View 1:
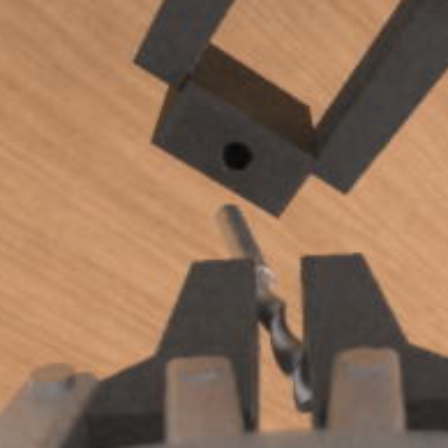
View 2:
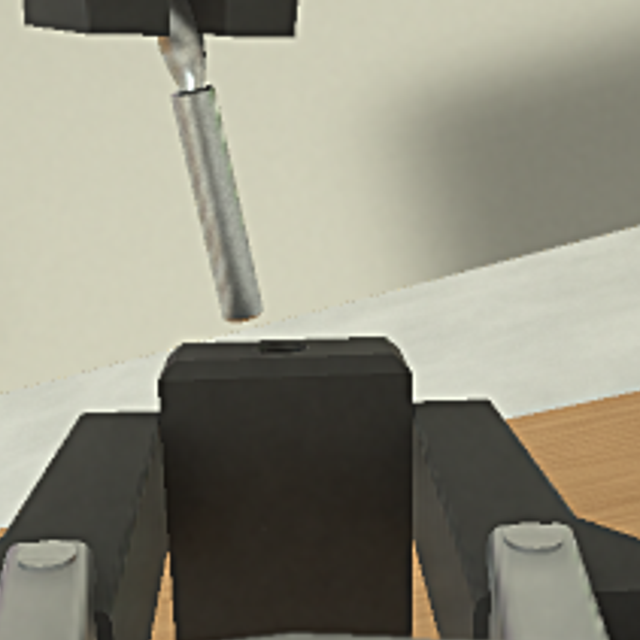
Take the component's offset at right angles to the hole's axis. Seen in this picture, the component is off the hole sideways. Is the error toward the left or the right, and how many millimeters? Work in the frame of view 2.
Toward the left, 4.2 mm
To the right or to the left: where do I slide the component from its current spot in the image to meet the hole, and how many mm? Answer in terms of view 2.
To the right, 4.2 mm
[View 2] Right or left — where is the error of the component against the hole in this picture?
Left
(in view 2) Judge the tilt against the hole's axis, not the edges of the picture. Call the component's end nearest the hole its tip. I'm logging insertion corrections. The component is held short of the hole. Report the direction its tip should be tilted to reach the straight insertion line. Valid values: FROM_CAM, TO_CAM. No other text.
TO_CAM
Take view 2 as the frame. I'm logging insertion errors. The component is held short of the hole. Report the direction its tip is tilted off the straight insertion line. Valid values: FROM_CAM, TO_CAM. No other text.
FROM_CAM
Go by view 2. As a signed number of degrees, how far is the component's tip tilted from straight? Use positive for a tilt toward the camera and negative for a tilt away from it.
-7°
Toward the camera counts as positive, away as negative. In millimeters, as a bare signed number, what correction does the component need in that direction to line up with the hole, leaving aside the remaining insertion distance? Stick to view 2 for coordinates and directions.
9.8
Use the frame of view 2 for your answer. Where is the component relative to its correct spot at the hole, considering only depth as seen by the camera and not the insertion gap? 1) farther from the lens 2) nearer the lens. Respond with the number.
1
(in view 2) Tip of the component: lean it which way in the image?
Left
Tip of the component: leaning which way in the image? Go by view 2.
Right
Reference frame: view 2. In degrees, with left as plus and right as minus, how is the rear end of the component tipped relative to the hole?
+10°
